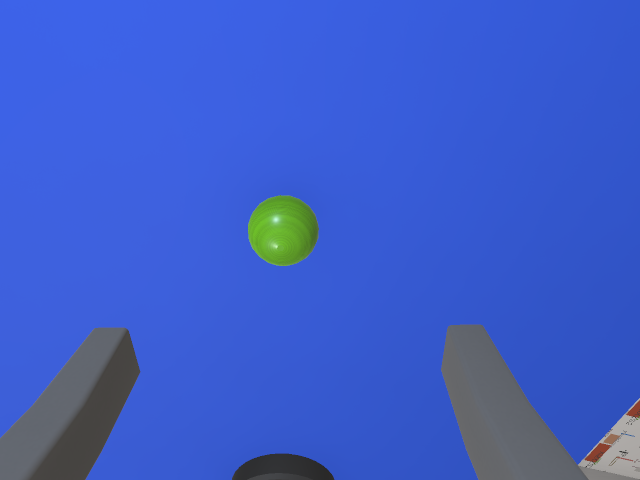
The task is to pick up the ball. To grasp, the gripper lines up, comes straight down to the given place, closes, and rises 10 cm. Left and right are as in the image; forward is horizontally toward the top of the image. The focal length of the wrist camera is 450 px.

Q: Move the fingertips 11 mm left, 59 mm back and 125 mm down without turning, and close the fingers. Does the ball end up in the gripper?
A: No.

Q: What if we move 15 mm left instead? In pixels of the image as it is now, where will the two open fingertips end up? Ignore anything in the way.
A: (74, 351) and (382, 349)

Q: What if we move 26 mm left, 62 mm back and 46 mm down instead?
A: (142, 388) and (334, 387)

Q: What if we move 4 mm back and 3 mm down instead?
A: (142, 354) and (439, 352)

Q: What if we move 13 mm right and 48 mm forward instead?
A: (152, 173) and (541, 167)
